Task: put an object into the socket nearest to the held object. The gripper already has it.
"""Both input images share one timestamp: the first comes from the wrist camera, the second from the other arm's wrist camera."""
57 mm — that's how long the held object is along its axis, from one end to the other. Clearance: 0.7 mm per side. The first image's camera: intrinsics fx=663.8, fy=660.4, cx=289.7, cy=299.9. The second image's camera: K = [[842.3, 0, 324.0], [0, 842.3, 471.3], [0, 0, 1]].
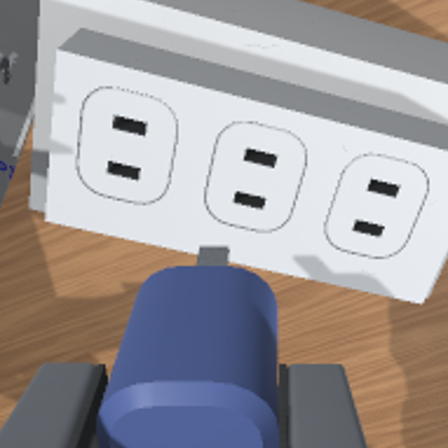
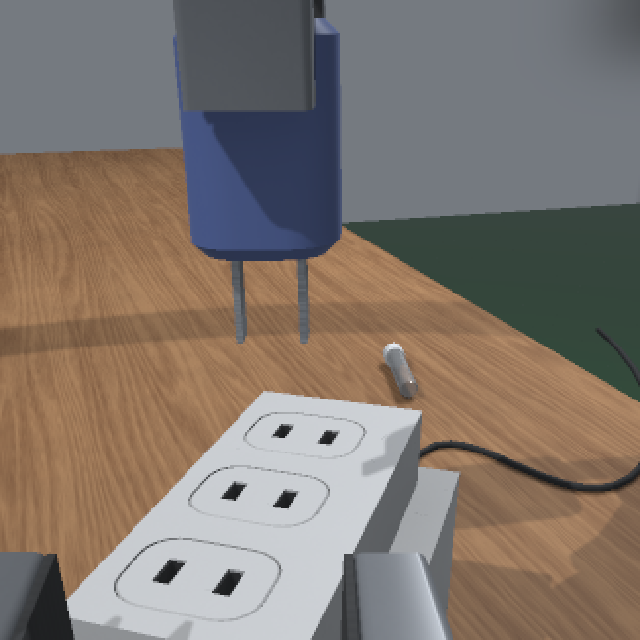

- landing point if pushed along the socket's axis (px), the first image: (228, 195)
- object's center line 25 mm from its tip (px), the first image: (206, 339)
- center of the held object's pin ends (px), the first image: (216, 273)

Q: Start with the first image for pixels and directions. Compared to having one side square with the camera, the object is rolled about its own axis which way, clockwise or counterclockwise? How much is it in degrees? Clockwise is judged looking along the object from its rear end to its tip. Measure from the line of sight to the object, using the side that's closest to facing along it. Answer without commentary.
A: 9.8° counterclockwise
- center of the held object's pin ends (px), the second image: (273, 339)

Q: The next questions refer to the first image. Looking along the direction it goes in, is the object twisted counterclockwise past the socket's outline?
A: Yes.

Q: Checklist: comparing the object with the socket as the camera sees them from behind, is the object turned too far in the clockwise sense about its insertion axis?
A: No

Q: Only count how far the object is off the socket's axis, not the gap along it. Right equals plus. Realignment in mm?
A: 6.6 mm
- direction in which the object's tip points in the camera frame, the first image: [-0.02, -0.54, 0.84]
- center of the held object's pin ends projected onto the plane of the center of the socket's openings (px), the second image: (277, 511)
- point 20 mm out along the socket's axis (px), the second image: (257, 415)
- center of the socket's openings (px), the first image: (254, 179)
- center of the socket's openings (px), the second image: (260, 494)
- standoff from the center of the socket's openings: 40.3 mm

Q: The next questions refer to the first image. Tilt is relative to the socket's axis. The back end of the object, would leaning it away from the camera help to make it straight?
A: Yes

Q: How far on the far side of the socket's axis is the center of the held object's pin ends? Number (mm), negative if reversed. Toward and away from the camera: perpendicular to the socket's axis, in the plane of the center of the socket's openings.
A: 5.6

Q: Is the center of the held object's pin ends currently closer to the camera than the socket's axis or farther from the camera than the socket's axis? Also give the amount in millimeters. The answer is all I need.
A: 5.6 mm farther
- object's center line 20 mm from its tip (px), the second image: (268, 238)

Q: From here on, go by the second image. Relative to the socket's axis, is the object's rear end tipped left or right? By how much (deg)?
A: 1.7° left

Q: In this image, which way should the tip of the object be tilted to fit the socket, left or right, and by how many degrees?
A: Left, 1.7 degrees
